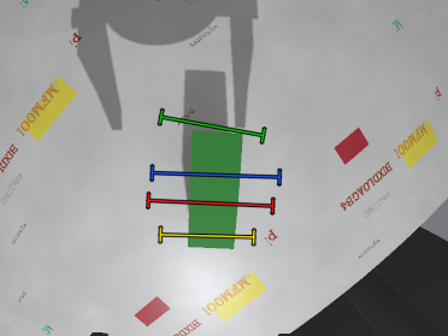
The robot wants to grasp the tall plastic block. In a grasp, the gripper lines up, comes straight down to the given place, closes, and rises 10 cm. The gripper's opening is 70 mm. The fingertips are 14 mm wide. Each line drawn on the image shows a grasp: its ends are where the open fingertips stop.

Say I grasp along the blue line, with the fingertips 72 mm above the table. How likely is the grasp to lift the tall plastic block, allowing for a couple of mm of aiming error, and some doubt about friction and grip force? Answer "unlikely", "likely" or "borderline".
unlikely
